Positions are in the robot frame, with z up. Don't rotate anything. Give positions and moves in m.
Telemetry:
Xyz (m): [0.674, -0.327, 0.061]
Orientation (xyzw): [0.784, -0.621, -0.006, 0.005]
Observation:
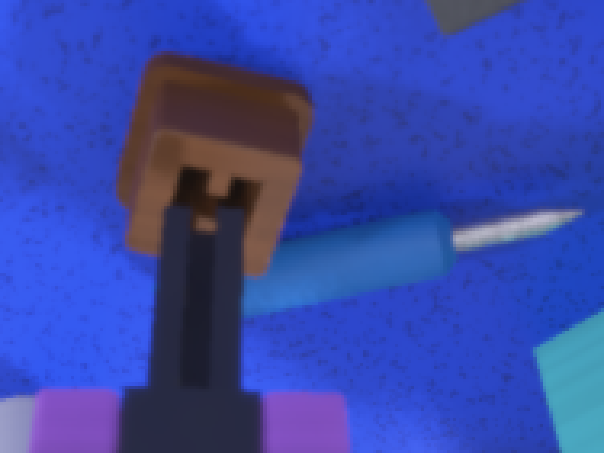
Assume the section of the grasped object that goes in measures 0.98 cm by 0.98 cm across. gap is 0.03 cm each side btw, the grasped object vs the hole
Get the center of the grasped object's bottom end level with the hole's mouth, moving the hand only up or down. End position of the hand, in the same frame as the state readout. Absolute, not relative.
[0.674, -0.327, 0.054]

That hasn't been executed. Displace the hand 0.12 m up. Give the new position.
[0.674, -0.327, 0.181]
